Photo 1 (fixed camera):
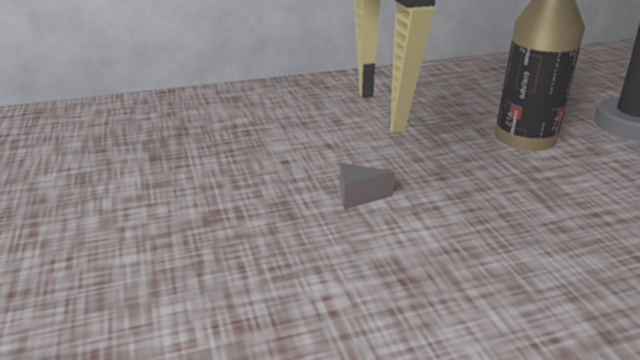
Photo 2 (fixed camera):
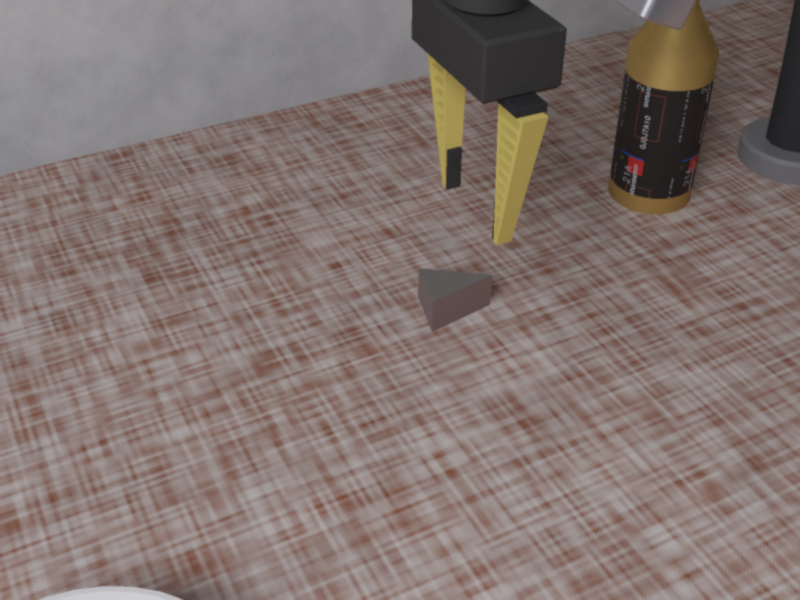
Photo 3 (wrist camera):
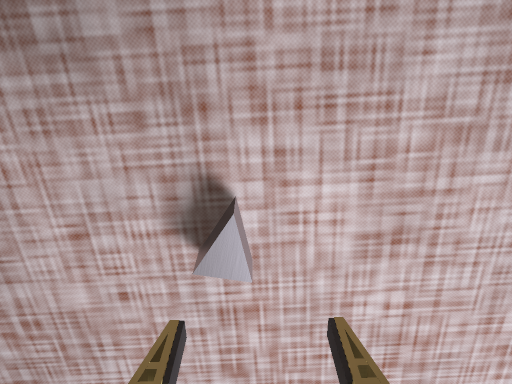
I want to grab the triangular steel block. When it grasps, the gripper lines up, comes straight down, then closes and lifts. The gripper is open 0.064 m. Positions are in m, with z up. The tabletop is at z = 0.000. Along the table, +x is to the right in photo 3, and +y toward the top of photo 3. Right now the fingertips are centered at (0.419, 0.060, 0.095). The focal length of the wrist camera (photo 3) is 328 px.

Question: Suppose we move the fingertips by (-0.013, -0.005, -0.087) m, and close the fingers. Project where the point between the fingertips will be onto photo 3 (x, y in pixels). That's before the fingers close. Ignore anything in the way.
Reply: (236, 238)

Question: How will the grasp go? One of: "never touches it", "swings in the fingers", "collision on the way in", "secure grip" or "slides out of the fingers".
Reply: secure grip

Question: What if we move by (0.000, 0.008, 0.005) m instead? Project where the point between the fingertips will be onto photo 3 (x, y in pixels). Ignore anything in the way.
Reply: (256, 323)

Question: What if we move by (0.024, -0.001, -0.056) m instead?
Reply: (294, 258)

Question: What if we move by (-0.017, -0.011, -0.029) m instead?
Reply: (224, 301)

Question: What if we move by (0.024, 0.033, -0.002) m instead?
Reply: (314, 264)

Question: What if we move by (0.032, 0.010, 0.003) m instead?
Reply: (331, 314)

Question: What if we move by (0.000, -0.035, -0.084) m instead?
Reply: (254, 274)

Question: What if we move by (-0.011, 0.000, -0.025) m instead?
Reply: (235, 291)
